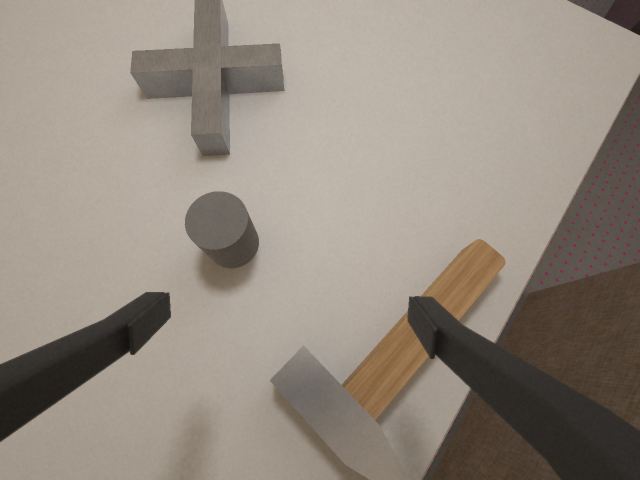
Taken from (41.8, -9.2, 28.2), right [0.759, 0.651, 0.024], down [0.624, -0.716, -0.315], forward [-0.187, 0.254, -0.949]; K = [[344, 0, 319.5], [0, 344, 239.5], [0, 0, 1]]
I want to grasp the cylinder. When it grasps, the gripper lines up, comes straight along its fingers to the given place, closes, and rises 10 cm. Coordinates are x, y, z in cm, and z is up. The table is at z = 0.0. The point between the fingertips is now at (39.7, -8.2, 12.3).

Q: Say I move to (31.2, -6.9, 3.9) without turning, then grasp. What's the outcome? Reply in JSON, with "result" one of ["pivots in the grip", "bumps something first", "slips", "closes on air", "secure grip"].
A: {"result": "secure grip"}

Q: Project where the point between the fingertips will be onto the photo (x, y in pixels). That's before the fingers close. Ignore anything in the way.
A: (224, 232)
